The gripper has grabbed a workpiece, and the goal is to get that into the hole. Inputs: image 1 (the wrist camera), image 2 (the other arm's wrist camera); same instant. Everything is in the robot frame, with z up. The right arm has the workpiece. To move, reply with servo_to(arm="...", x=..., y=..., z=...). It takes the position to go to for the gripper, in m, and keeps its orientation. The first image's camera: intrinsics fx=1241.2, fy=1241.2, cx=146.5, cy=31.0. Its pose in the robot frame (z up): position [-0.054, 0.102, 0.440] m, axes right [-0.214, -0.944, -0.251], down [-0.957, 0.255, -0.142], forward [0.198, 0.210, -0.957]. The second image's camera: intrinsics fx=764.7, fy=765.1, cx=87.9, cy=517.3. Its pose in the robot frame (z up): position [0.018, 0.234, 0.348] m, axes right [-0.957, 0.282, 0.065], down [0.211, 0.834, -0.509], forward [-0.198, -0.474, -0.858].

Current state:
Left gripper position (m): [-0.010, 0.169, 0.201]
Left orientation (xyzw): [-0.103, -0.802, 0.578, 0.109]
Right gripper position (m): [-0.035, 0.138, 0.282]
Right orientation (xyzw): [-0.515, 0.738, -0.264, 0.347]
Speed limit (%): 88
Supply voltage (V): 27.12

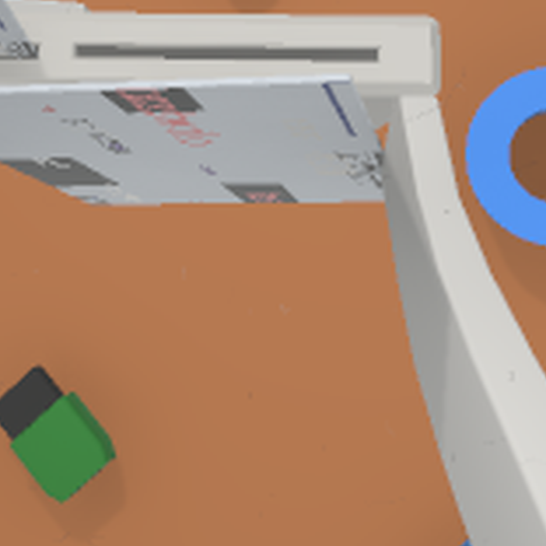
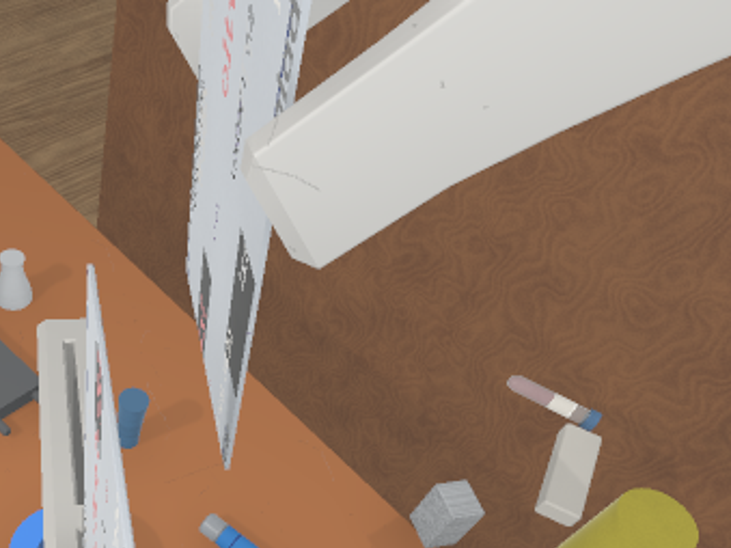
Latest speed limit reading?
88%
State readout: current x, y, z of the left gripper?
[-0.010, 0.169, 0.201]
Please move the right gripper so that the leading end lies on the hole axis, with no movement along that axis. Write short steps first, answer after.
Now at [-0.035, 0.138, 0.282]
Move by [0.027, -0.004, 0.000]
x: -0.035 + 0.027 = -0.008
y: 0.138 - 0.004 = 0.134
z: 0.282 + 0.000 = 0.282
So: servo_to(arm="right", x=-0.008, y=0.134, z=0.282)
